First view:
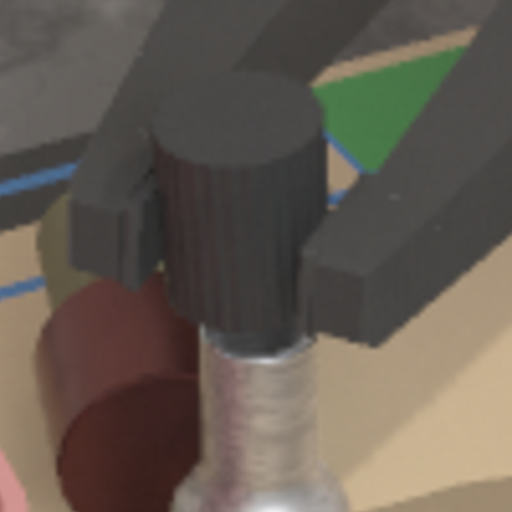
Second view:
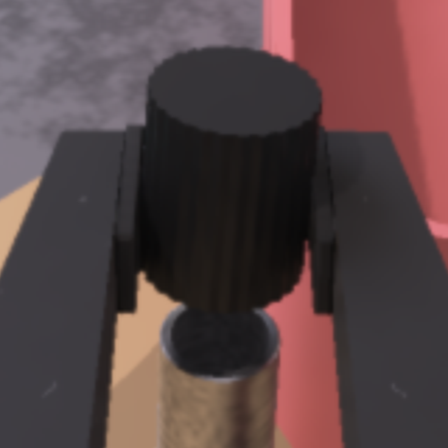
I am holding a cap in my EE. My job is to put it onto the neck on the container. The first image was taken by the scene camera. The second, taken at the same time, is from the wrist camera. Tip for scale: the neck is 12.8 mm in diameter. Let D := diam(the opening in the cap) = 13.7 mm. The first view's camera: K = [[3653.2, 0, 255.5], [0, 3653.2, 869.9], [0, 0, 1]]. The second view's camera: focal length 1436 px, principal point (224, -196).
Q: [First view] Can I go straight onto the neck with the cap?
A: Not yet. Tilt the cap's upper end 3° right, pivoting on its lower end. Move the cap 1 mm right and 3 mm away from the camera. Then slide it straight on.
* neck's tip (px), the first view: (259, 326)
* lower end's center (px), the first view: (249, 284)
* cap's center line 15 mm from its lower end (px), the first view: (240, 162)
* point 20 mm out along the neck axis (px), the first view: (258, 163)
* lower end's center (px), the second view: (220, 258)
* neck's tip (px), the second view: (220, 334)
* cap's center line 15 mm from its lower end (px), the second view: (231, 133)
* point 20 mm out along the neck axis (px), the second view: (227, 175)
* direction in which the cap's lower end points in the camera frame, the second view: [-0.08, 0.94, 0.32]
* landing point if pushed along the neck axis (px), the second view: (217, 313)
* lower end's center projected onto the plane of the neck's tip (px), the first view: (250, 342)
